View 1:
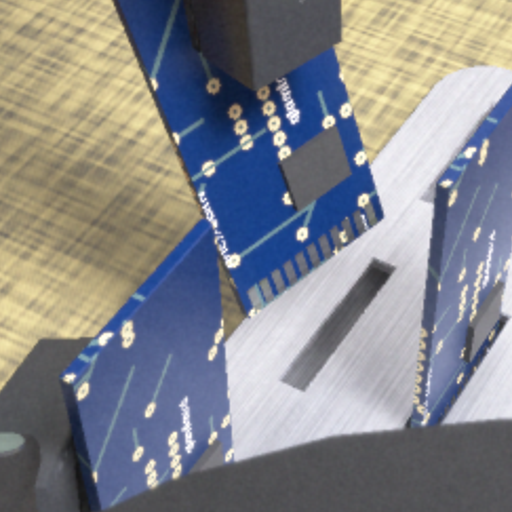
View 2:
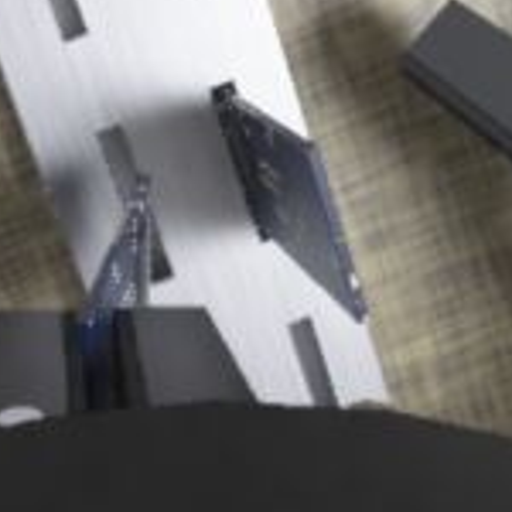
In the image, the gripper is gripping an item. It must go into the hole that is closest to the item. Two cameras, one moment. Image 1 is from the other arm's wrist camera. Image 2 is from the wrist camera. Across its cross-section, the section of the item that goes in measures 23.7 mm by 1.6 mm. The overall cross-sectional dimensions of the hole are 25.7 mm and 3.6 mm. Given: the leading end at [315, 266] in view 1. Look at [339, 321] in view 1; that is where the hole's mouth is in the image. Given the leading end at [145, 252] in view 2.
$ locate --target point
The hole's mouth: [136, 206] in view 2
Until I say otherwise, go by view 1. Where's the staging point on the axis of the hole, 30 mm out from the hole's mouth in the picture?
[344, 161]

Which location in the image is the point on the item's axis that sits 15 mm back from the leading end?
[282, 173]

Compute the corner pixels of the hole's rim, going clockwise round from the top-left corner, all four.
[373, 258], [394, 267], [303, 390], [280, 379]

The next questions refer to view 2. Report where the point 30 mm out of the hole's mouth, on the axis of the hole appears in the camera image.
[175, 259]

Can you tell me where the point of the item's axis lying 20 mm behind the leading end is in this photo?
[125, 307]

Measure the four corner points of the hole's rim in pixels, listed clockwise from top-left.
[97, 133], [120, 124], [174, 277], [152, 285]

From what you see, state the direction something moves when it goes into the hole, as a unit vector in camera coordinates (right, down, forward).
[-0.08, -0.32, 0.94]

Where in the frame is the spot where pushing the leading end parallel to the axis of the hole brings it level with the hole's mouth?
[130, 230]

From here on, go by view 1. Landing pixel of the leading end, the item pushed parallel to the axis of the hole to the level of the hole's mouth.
[315, 330]

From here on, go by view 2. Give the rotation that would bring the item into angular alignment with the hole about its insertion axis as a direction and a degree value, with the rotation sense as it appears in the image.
anticlockwise 19 deg

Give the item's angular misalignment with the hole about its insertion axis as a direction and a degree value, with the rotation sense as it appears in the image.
clockwise 19 deg

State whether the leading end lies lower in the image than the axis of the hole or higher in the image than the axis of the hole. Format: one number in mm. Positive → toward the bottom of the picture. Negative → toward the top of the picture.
3.7

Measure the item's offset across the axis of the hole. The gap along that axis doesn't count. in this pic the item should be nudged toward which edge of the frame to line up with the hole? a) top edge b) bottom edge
a

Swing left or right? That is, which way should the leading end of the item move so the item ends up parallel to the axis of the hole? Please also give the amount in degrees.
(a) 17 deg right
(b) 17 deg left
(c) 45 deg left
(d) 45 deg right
b

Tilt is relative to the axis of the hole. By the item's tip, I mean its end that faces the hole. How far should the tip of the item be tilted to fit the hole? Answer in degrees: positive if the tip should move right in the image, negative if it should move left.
-17°

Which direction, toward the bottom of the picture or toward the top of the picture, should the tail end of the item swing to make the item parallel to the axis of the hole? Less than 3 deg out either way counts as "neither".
Up

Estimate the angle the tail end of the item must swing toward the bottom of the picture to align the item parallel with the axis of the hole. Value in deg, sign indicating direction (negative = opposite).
-7

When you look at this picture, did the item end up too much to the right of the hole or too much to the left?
left

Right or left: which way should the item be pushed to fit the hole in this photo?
It should be pushed to the right.
